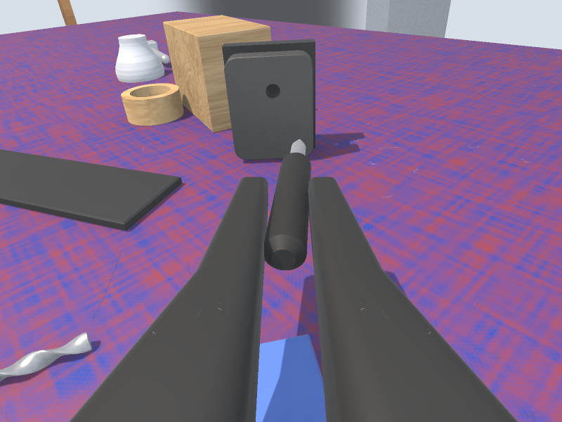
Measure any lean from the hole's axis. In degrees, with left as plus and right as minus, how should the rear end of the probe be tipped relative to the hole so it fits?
-5°
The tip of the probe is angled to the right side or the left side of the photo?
It is angled to the right side.
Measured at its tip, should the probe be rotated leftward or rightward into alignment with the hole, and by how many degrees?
Leftward, 5°
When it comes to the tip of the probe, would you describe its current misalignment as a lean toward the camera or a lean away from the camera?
Away
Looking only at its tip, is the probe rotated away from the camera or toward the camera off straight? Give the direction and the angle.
Away from the camera, 3°
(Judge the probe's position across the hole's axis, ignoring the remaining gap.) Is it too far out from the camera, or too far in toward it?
Too far out from the camera, 4.8 mm.
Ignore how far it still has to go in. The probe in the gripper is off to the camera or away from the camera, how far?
Away from the camera, 4.8 mm.
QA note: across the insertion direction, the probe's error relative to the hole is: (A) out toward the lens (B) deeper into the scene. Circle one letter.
B
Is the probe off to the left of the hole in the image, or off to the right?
It's off to the right.
